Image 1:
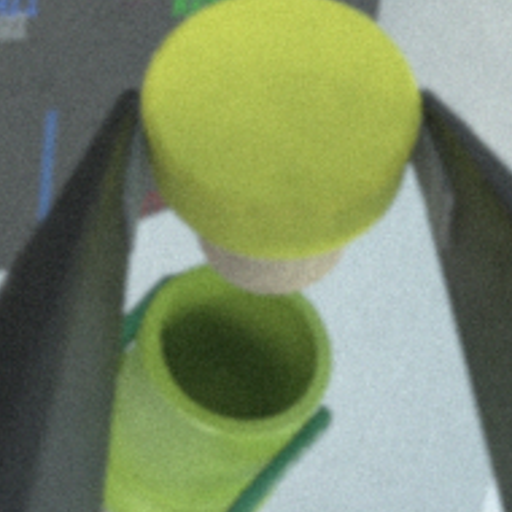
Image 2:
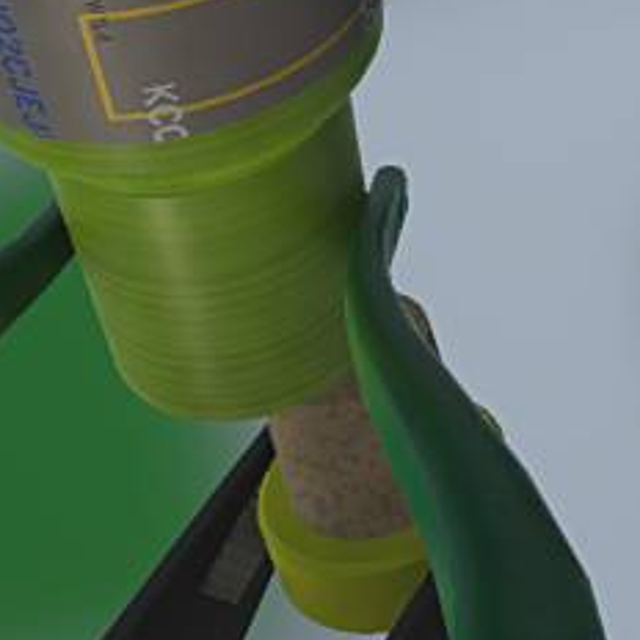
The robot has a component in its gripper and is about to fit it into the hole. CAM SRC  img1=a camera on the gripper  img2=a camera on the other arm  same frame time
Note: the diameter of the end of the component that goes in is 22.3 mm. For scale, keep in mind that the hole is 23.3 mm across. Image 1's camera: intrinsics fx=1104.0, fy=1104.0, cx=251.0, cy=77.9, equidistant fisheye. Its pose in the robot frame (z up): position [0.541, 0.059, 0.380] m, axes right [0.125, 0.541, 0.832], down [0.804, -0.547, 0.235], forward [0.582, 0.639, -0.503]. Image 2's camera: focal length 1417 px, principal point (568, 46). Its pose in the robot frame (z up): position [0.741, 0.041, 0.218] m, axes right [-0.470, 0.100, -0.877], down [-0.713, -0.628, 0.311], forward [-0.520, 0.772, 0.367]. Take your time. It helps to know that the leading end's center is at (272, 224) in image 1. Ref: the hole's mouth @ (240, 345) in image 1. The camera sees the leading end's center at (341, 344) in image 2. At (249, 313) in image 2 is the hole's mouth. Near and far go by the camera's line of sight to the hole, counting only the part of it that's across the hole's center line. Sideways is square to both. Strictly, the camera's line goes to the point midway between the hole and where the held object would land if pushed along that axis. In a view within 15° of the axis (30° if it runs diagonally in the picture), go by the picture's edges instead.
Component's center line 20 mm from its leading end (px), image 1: (278, 145)
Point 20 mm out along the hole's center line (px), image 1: (280, 279)
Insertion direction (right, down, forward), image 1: [-0.26, 0.61, 0.75]
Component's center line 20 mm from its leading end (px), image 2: (381, 472)
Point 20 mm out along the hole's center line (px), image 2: (278, 428)
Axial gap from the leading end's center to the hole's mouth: 15.8 mm
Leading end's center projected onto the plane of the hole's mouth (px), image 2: (323, 251)
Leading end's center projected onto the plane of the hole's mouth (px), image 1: (242, 278)

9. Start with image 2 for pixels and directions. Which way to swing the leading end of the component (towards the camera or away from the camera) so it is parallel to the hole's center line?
Towards

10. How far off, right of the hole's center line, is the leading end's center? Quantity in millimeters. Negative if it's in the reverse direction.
9.0

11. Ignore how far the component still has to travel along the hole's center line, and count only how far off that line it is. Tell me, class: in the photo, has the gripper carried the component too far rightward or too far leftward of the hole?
It has carried it too far rightward.

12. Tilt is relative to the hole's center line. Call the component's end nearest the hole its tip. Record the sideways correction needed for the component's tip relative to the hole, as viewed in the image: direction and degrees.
Right, 5°

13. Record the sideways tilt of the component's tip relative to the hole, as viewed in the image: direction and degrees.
Left, 5°

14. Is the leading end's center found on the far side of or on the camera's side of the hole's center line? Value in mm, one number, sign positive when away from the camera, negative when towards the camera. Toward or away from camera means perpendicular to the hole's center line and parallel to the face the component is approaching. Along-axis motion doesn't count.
6.1

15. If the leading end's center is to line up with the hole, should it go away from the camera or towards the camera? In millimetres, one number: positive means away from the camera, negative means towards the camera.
-6.1

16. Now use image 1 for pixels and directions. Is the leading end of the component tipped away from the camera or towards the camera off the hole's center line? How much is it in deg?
10° away

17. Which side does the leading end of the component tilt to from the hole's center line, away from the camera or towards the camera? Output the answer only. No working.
Away
